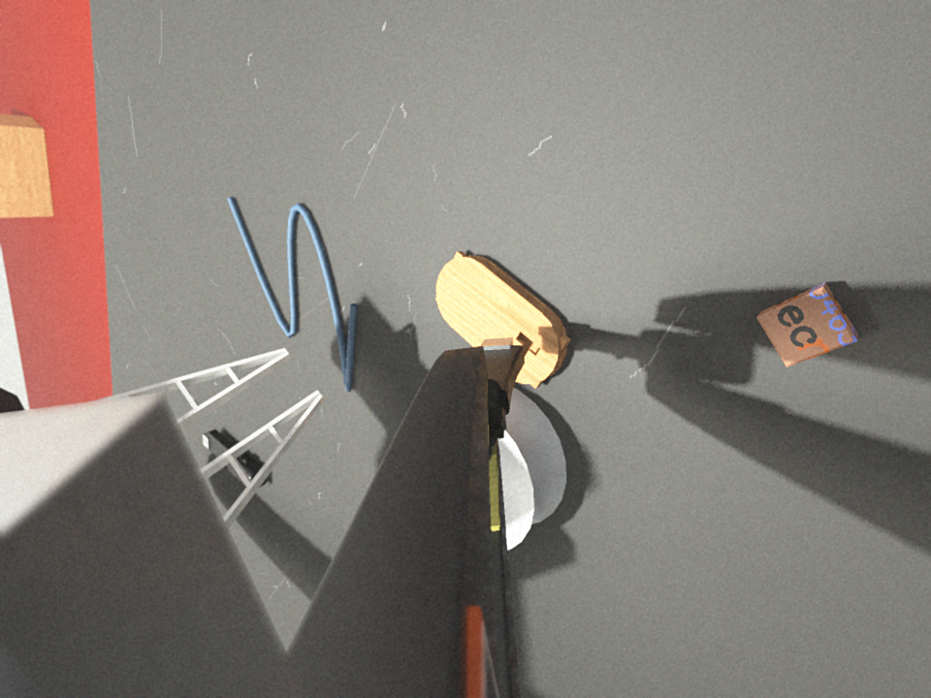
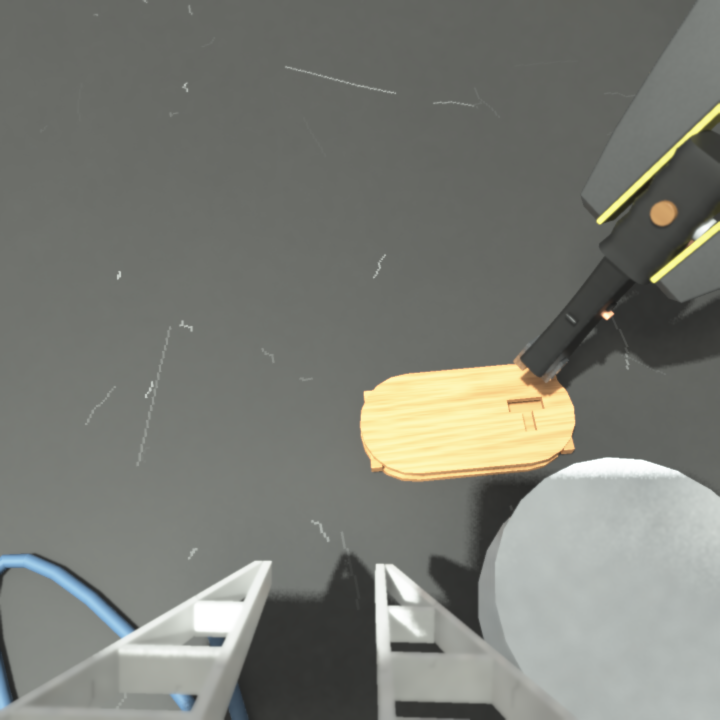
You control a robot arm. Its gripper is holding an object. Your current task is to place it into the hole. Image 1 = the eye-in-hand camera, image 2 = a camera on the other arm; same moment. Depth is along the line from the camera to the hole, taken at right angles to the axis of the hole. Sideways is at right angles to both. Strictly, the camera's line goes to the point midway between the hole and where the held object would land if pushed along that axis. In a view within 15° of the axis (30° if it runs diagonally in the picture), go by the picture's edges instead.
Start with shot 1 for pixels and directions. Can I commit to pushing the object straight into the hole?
Not yet. Tilt the object's back end 15° toward the top of the picture and 21° away from the viewer, pivoting on its tip. Twist it 37° clockwise, as seen from its back end. Move the object 2.9 mm toward the bottom of the picture and 4.0 mm away from the viewer. Then push it straight in.
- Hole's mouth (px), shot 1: x=524, y=350
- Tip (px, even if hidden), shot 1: x=500, y=351
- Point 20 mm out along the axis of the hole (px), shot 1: x=493, y=363
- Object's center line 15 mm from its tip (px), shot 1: x=492, y=367
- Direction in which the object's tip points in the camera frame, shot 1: [0.22, -0.33, 0.92]
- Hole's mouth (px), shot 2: x=527, y=414
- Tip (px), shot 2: x=535, y=368
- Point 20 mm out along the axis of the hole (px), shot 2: x=542, y=383
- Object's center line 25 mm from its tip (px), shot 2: x=590, y=305
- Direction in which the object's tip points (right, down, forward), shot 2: [-0.35, 0.61, 0.71]
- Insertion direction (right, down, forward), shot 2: [0.03, 0.48, 0.88]
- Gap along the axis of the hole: 18.9 mm
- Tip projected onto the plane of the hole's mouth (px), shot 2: x=522, y=399
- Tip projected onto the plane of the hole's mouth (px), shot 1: x=529, y=339

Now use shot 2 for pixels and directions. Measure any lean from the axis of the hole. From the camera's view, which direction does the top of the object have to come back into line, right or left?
Left

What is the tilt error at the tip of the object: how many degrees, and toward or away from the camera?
21° toward the camera

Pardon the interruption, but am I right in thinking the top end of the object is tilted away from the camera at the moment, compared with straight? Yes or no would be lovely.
Yes
